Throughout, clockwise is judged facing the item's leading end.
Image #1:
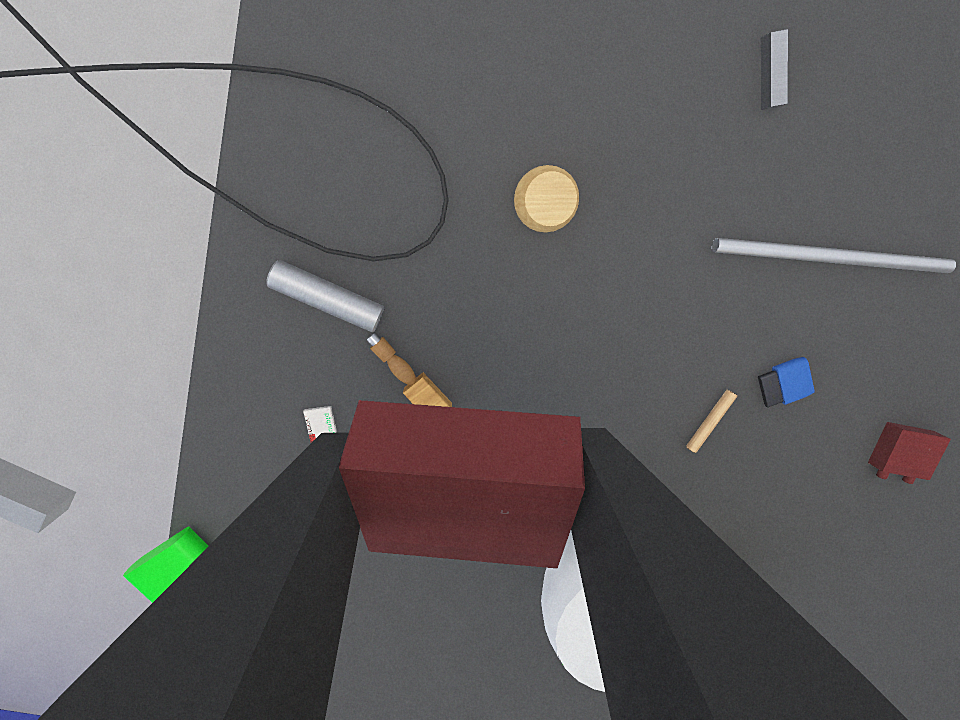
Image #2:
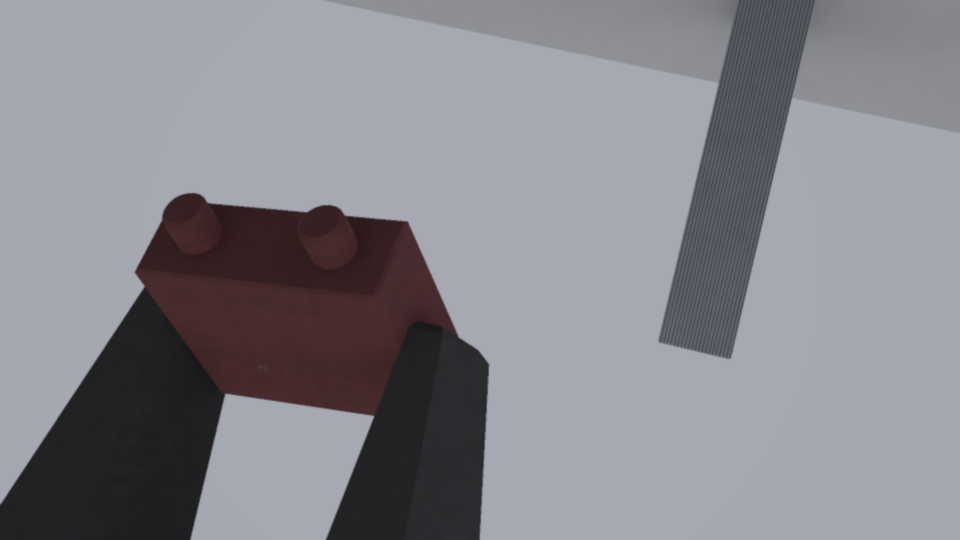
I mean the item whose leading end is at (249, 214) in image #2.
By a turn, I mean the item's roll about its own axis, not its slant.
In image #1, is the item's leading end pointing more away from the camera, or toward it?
away
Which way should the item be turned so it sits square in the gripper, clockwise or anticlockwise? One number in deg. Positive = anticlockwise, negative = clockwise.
-6.5
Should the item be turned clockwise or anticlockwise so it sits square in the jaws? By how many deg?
6.5° clockwise
